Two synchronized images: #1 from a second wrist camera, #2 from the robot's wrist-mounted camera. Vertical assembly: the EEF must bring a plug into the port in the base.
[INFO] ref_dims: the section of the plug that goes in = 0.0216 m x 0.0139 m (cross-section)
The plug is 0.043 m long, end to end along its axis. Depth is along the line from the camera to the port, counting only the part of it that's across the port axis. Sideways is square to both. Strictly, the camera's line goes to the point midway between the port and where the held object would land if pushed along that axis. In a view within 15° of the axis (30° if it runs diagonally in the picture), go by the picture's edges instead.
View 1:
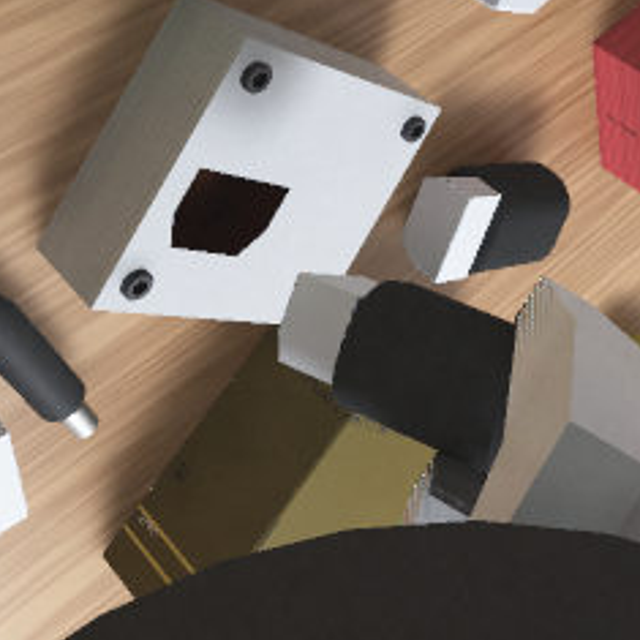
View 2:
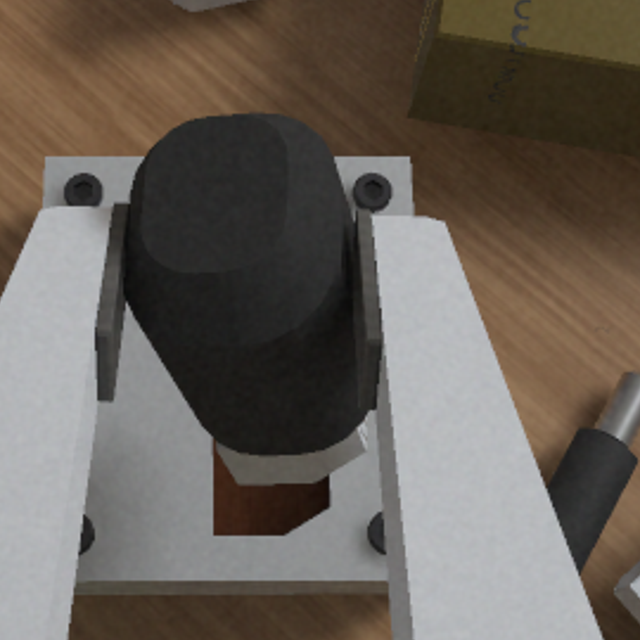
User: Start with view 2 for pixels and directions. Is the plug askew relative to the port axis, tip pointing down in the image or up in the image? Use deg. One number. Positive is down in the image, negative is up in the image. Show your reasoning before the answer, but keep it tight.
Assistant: Tip at [304, 389]
30 mm back along its center line: [246, 262]
If it were straight, that would be at [324, 318]
The difference has a component of 59.9 px up in the image
At about 10.37 px/mm, that's 59.9 / 10.37 = 5.8 mm
Its rear end leans asin(5.8 / 30) = 11° that way, so its tip points down in the image
Answer: +11
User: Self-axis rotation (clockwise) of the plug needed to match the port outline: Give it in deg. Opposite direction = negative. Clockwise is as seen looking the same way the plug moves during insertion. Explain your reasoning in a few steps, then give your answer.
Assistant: Across its tip, its midline runs from [243, 391] to [366, 386]
Matched to the port, that would run from [243, 393] to [366, 384]
So it's rolled about 2° clockwise
Answer: -2
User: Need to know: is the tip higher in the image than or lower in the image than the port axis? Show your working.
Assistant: Tip at [304, 389], port at [270, 443]
Gap along the axis ≈ 25.7 mm
Pushed straight in, it lands at [291, 433]
Its miss has a component of 10.5 px up in the image
Scale that way ≈ 7.99 px/mm
Offset = 10.5 / 7.99 = 1.3 mm
Answer: Higher
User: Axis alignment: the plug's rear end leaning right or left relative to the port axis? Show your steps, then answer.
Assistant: Tip at [304, 389]
30 mm back along its center line: [246, 262]
If it were straight, that would be at [324, 318]
The difference has a component of 76.0 px left
At about 10.7 px/mm, that's 76.0 / 10.7 = 7.1 mm
Its rear end leans asin(7.1 / 30) = 14° that way, so its tip points right
Answer: Left
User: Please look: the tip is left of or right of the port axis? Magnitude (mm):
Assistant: 2.7 mm right
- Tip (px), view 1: [316, 316]
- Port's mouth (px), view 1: [226, 215]
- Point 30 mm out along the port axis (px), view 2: [282, 392]
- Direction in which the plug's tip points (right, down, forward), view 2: [0.23, 0.56, 0.80]
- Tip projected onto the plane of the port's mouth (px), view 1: [223, 229]
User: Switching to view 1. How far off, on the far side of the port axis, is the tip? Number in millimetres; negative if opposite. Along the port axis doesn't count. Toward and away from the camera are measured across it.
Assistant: +2.2
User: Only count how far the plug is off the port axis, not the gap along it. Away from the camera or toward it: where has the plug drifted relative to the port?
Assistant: Away from it
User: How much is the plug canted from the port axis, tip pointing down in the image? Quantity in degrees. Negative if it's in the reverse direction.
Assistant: +17
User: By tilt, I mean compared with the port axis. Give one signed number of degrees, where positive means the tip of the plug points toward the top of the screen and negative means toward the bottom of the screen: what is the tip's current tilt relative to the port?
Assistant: -17
